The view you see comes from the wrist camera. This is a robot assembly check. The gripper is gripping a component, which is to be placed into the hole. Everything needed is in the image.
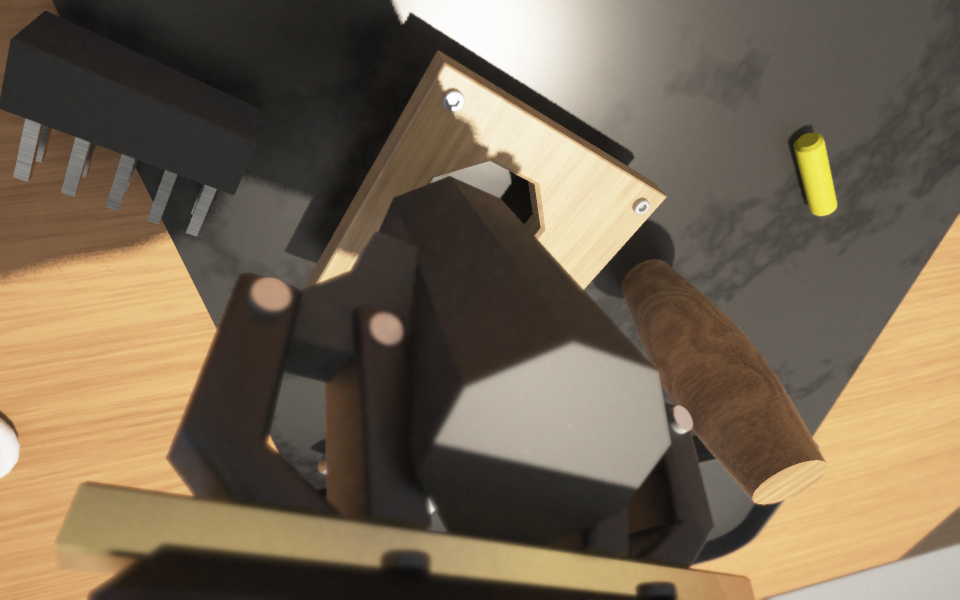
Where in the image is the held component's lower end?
(445,248)

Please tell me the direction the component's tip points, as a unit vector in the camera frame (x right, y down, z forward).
[-0.25, -0.45, 0.86]

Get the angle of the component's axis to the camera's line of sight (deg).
25°

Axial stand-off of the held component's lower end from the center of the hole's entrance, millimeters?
15 mm

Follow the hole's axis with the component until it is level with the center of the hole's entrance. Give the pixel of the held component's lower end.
(433,211)

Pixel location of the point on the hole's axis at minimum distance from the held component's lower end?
(490,264)

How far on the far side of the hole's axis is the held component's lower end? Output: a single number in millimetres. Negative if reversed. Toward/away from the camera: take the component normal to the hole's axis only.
-9

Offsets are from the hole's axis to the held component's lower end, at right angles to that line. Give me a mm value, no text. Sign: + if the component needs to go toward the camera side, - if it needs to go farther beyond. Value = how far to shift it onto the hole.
-9

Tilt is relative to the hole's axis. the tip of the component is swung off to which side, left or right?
left

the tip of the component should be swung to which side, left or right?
right

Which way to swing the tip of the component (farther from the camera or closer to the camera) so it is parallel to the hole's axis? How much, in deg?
closer, 13°

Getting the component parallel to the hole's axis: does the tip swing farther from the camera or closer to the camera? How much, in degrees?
closer, 13°
